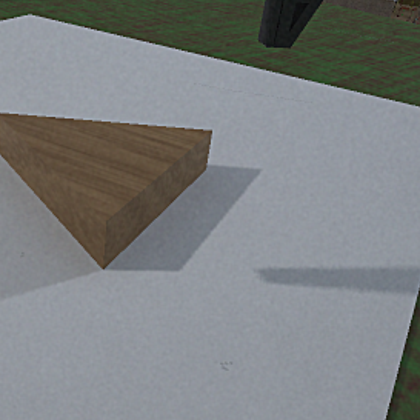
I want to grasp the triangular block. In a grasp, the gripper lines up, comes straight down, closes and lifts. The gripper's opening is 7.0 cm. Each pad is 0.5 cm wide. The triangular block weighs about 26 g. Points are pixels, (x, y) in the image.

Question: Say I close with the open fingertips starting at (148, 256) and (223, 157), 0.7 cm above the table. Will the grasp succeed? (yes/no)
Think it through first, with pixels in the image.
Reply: Way in: clear.
Between the pads: nothing. They close 0.3 cm to the side of it.
Answer: no
